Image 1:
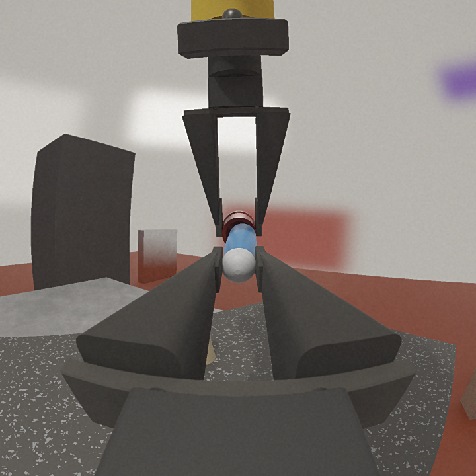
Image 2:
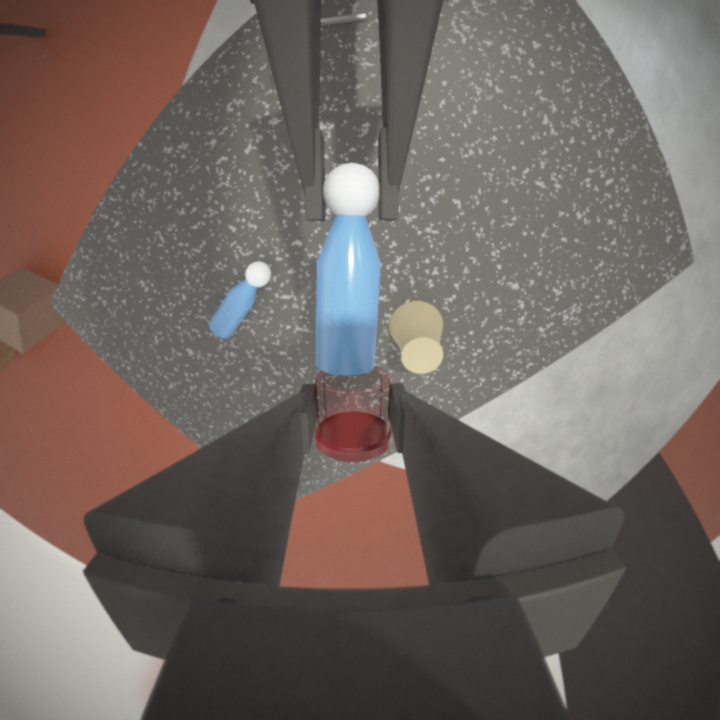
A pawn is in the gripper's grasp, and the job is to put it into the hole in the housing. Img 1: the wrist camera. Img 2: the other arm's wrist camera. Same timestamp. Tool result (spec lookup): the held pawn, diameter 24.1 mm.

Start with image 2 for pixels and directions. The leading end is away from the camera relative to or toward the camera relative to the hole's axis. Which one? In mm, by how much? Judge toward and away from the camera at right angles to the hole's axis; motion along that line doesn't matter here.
away, 1 mm

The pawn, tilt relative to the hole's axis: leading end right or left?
left

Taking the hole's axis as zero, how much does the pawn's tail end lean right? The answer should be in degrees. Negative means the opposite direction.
2.9

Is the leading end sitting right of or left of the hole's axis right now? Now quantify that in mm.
left, 3 mm

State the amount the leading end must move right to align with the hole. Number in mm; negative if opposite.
3

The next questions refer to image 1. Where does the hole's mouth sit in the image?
(239, 234)

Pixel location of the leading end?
(242, 236)

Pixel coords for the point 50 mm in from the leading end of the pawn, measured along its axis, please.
(240, 255)

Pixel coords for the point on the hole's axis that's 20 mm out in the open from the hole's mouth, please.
(239, 240)

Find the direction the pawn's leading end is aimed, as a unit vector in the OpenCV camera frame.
[0.08, -0.26, 0.96]

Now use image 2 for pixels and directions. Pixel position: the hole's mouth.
(352, 376)

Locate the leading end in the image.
(344, 365)

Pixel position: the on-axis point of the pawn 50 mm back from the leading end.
(349, 241)

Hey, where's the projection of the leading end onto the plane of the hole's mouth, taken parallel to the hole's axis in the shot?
(345, 375)

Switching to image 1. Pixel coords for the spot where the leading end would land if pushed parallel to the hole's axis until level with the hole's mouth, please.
(242, 235)
